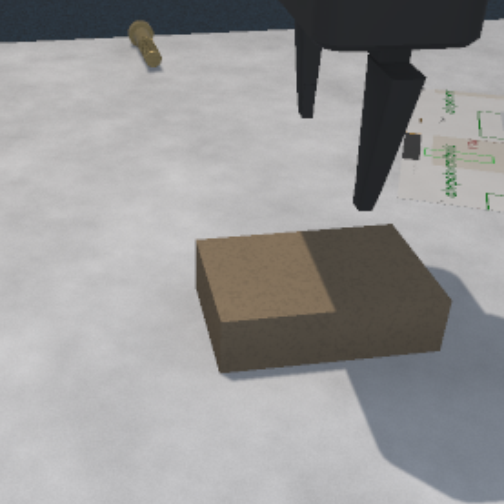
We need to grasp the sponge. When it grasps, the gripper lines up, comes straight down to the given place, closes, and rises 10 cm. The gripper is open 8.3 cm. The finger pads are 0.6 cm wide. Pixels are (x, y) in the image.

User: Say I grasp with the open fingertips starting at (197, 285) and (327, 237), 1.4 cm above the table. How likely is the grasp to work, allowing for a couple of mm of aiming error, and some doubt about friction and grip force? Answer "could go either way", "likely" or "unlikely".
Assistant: unlikely
